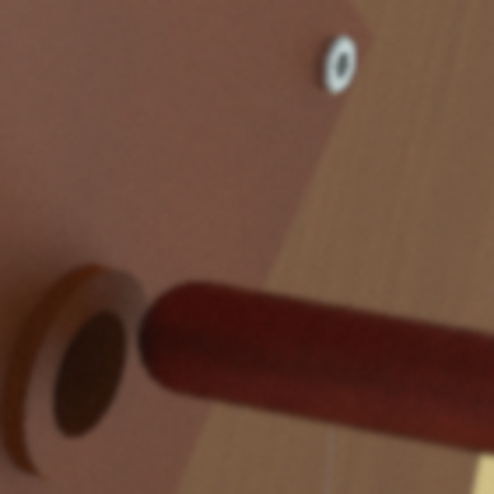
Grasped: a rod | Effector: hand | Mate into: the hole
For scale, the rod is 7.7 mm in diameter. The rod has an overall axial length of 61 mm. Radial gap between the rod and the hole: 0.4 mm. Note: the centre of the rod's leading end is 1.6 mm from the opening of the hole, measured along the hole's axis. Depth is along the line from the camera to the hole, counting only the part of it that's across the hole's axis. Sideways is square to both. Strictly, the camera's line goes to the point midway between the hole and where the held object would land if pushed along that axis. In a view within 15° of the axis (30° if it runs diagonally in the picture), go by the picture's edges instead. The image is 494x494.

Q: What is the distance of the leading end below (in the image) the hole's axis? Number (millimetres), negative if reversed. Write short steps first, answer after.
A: Leading end at (146, 328), hole at (90, 374)
Gap along the axis ≈ 1.6 mm
Pushed straight in, it lands at (126, 323)
Its miss has a component of 57.9 px up in the image
Scale that way ≈ 15.72 px/mm
Offset = 57.9 / 15.72 = 3.7 mm
=> -3.7
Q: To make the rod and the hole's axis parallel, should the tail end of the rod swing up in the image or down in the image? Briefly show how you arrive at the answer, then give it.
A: Leading end at (146, 328)
20 mm back along its center line: (412, 378)
If it were straight, that would be at (407, 391)
The difference has a component of 13.8 px up in the image
At about 16.09 px/mm, that's 13.8 / 16.09 = 0.9 mm
Its tail end leans asin(0.9 / 20) = 3° that way, so its leading end points down in the image
=> down
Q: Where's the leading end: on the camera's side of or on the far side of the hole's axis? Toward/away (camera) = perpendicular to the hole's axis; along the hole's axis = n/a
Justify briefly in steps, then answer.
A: Leading end at (146, 328), hole at (90, 374)
Gap along the axis ≈ 1.6 mm
Pushed straight in, it lands at (126, 323)
Its miss has a component of 18.5 px away from the camera
Scale that way ≈ 7.6 px/mm
Offset = 18.5 / 7.6 = 2.4 mm
=> far side
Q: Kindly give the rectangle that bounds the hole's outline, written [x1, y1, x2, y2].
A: [51, 310, 127, 439]
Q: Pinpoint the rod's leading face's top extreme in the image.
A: (153, 302)
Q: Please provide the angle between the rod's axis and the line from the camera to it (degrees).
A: 61°
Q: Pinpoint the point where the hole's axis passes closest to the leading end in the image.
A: (110, 379)
